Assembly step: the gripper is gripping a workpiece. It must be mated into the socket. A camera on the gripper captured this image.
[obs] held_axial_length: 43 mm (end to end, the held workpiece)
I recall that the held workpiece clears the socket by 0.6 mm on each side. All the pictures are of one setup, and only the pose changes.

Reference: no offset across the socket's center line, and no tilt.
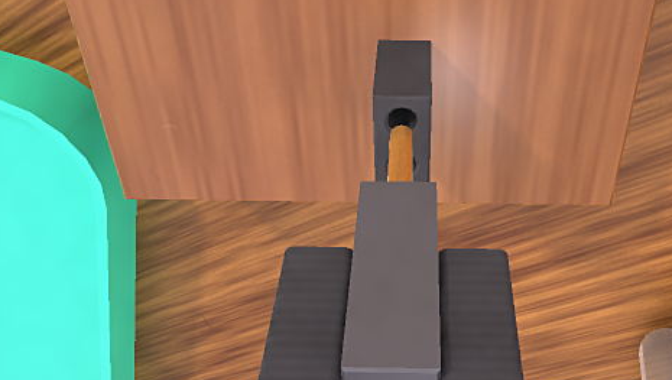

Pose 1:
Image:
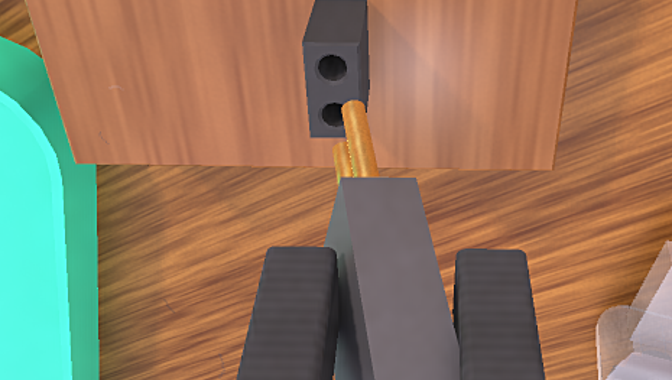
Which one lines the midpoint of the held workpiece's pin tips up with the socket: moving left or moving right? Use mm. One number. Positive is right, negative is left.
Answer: -3
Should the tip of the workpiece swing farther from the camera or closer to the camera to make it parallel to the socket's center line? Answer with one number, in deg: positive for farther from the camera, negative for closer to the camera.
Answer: +12
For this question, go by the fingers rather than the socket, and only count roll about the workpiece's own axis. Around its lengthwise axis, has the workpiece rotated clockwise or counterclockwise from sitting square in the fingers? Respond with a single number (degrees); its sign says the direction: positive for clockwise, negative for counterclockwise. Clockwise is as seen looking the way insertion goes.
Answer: +13
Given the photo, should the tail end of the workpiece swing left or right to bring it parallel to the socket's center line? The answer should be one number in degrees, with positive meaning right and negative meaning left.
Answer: -14
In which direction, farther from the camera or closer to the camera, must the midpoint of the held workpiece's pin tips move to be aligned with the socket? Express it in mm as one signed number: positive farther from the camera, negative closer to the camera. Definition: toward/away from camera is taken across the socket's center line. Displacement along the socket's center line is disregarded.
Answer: +1

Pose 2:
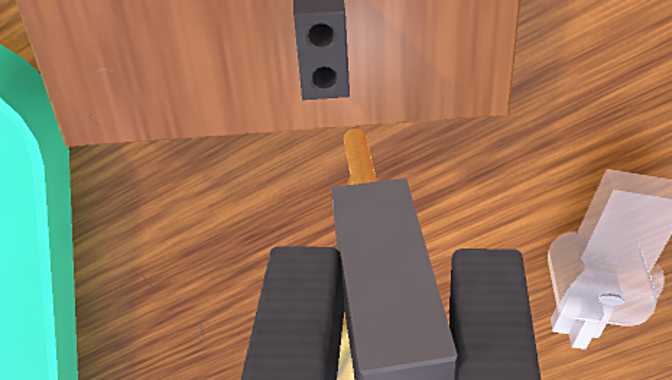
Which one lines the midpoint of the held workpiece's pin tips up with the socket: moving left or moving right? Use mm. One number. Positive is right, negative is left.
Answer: -3
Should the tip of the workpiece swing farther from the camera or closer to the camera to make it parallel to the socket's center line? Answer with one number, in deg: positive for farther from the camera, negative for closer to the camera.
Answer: 0
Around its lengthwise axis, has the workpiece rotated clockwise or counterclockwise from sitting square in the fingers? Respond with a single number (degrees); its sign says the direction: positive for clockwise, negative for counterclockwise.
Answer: -1
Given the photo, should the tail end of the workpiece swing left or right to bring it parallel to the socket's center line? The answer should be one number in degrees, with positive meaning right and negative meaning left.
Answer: -3
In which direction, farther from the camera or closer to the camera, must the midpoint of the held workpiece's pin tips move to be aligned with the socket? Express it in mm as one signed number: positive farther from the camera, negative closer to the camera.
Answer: -3

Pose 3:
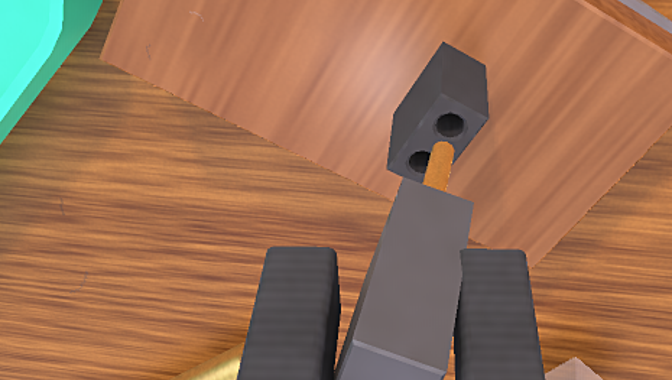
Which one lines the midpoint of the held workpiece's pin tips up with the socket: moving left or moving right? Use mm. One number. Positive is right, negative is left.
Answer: 0
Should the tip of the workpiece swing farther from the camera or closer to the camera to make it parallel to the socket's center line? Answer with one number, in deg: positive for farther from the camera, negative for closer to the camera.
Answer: -4
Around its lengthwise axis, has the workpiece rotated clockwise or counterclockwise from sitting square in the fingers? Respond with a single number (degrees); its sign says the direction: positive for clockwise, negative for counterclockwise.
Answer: +17
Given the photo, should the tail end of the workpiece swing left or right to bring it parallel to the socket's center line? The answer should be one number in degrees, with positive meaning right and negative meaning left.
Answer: +6
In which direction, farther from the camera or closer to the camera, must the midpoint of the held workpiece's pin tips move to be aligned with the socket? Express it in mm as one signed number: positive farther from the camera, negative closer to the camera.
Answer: 0

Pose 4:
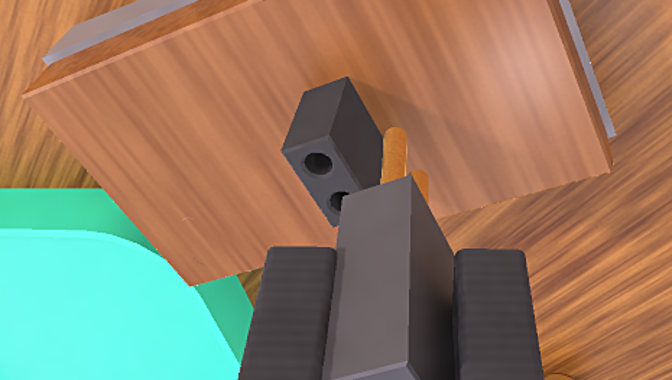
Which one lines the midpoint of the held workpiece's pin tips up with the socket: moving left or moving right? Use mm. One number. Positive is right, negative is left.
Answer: -10
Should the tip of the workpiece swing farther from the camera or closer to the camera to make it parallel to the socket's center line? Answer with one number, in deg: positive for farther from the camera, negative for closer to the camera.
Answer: -1
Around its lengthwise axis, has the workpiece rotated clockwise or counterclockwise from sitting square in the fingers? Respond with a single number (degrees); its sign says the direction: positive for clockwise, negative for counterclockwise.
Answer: -23
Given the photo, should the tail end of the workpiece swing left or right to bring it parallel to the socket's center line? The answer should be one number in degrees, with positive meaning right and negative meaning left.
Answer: -5
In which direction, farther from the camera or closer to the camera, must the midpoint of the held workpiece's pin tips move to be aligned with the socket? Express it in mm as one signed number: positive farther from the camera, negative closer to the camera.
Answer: +10

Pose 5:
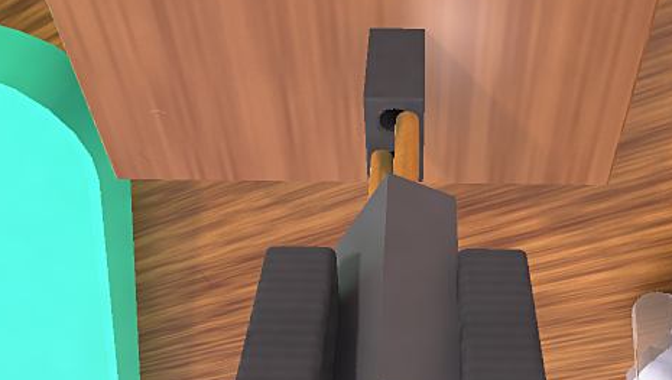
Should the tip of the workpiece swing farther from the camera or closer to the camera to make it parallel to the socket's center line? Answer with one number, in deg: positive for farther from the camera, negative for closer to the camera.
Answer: 0
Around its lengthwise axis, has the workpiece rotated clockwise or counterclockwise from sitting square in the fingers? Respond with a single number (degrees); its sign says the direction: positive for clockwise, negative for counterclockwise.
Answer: +27
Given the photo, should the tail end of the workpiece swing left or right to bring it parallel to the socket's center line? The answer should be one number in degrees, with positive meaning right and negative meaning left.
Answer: 0
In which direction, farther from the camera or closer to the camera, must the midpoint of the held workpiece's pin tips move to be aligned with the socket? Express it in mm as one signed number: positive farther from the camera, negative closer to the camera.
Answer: +2

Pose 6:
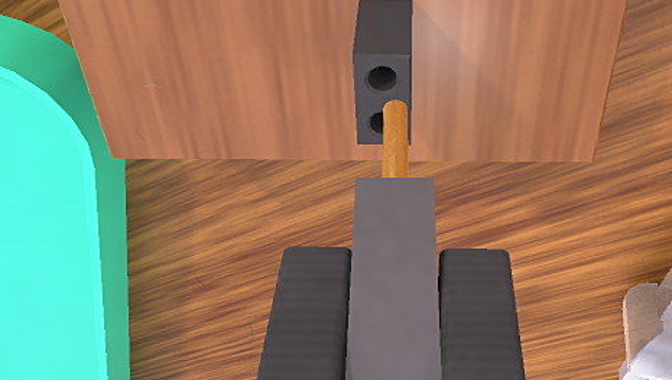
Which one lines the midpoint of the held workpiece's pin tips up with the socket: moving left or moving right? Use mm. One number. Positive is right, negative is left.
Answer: -2
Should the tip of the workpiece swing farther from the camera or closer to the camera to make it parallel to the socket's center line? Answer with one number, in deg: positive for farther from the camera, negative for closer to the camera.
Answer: +8
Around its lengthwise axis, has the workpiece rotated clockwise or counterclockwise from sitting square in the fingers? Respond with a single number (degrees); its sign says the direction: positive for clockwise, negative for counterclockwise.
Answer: 0
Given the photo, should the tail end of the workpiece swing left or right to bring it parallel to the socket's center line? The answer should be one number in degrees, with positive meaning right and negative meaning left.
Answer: -1
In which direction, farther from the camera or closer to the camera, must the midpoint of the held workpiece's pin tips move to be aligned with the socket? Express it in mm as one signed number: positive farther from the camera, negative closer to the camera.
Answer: +1

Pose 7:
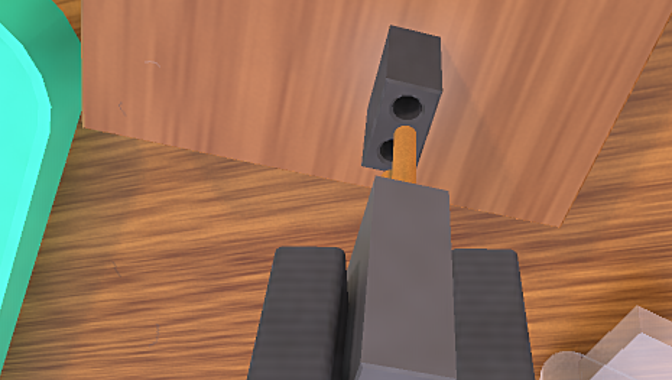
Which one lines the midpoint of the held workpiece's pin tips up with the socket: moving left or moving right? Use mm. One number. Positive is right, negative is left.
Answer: 0
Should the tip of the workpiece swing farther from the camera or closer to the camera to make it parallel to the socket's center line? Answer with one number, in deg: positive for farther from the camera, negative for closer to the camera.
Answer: 0
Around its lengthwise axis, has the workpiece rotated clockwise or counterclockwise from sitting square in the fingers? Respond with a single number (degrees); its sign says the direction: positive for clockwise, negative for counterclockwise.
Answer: +14
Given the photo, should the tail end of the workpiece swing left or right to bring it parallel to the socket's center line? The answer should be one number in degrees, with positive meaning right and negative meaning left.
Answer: 0
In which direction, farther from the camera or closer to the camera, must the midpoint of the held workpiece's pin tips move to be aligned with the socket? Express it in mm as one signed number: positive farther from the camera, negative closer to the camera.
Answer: 0
